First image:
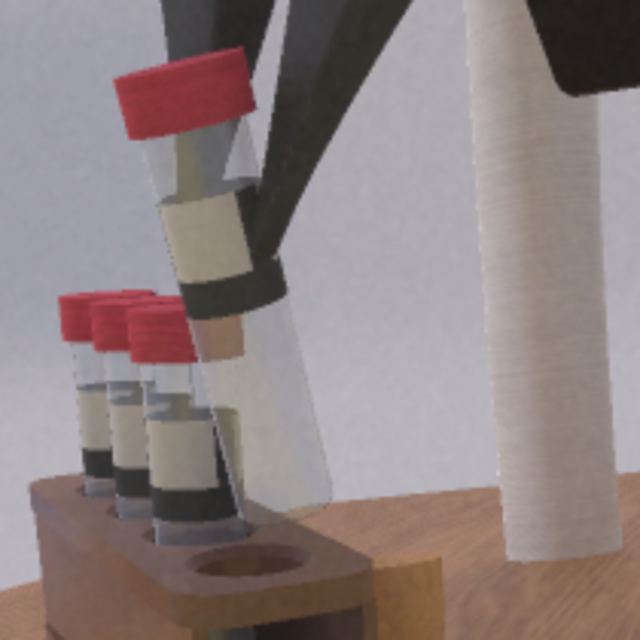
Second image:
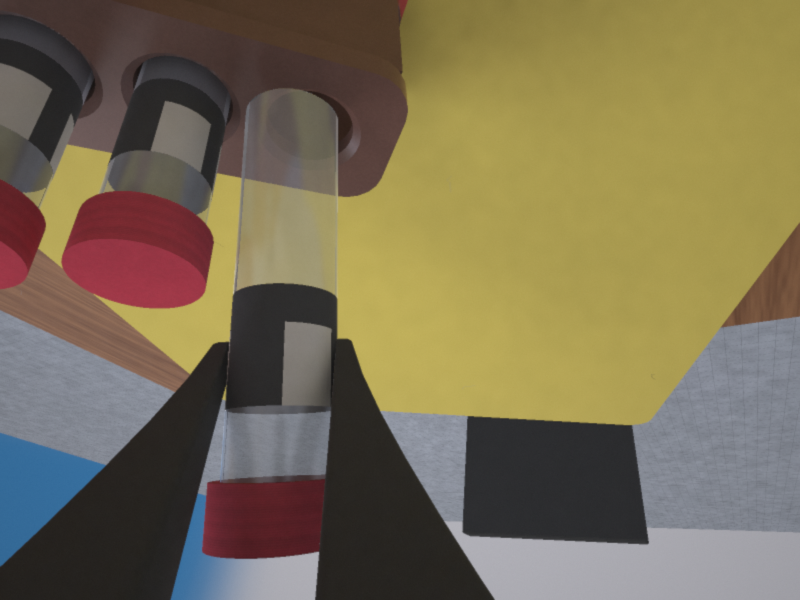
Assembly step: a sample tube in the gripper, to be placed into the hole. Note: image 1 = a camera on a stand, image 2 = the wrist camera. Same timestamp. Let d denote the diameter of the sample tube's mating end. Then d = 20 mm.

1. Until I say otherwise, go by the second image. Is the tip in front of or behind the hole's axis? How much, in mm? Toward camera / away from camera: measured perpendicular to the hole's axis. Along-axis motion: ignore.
In front, 11.4 mm

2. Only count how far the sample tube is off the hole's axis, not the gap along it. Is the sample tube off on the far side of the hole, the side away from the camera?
No

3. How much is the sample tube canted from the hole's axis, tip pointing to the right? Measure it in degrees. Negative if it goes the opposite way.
-2

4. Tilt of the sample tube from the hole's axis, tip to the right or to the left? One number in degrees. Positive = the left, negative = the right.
2

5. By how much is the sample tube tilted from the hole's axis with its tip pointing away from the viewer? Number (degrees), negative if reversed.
-12

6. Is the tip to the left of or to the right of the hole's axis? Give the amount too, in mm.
Left, 4.1 mm
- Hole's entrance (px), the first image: (249, 559)
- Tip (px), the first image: (287, 507)
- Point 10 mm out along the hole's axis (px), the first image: (246, 510)
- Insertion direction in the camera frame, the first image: [0.05, 0.95, 0.30]
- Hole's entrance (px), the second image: (309, 133)
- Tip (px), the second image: (293, 116)
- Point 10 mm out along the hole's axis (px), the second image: (307, 162)
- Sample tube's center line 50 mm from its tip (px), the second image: (284, 336)
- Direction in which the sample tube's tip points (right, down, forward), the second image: [-0.03, -0.96, 0.29]
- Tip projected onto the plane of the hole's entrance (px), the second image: (295, 92)
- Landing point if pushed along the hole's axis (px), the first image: (289, 547)

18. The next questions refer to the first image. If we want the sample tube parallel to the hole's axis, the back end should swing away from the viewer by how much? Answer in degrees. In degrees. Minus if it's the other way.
8

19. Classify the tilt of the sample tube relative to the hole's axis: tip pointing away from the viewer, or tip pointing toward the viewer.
Away

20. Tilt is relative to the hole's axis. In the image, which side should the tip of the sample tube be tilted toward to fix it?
Left

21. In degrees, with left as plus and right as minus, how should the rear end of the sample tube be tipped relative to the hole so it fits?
-10°

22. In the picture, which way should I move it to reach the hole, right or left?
left

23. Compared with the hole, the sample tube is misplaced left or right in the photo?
Right
